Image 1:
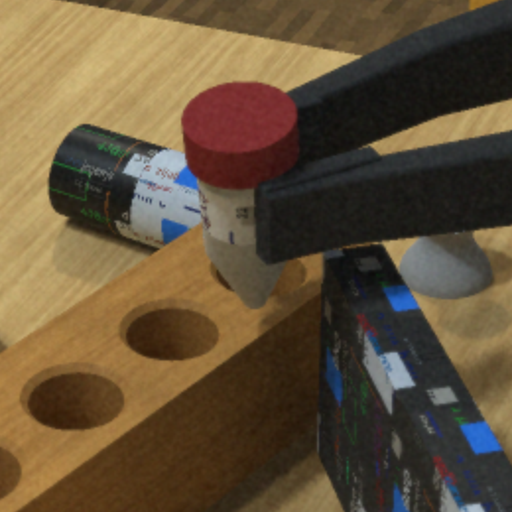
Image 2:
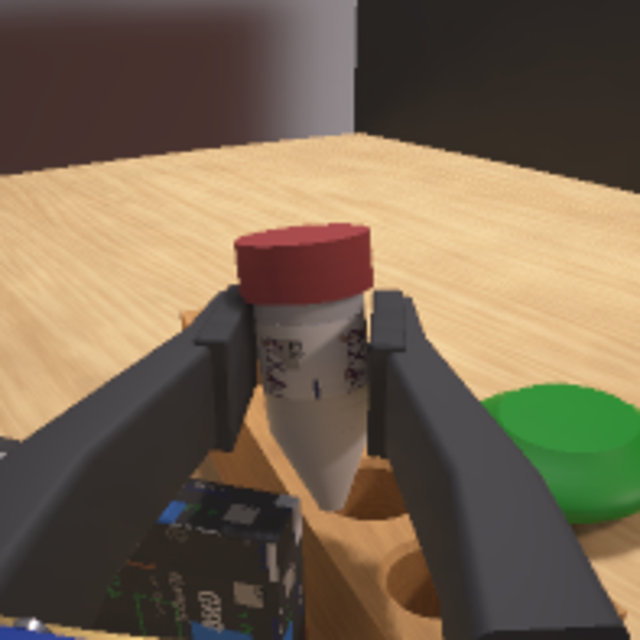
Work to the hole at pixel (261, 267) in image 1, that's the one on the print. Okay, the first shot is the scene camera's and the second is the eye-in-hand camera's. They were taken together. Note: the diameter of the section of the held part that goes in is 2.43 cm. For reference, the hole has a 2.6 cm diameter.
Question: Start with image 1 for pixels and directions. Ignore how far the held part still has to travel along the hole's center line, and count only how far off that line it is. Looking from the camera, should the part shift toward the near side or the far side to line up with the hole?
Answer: Far side
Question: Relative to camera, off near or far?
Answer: Near
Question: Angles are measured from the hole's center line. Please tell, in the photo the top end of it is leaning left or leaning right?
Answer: left
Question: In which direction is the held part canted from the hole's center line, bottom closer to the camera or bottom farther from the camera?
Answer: Farther
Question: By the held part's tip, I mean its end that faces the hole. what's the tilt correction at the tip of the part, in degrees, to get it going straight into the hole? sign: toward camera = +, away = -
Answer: +9°
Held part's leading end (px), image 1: (254,301)
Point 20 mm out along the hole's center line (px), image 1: (262,208)
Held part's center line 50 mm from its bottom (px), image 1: (242,161)
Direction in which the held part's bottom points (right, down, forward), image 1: [0.15, 0.74, 0.65]
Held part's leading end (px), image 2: (331,505)
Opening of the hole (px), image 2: (443,575)
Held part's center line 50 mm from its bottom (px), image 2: (308,302)
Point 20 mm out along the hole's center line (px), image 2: (449,505)
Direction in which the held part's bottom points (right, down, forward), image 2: [0.08, 0.98, 0.18]
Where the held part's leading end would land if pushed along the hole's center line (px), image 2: (331,534)
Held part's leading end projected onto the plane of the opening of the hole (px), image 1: (254,327)
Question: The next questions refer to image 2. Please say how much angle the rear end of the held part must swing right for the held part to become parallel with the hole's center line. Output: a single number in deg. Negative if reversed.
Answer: 6
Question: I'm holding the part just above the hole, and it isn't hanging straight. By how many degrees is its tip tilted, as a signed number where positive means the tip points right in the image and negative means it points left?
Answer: 6°
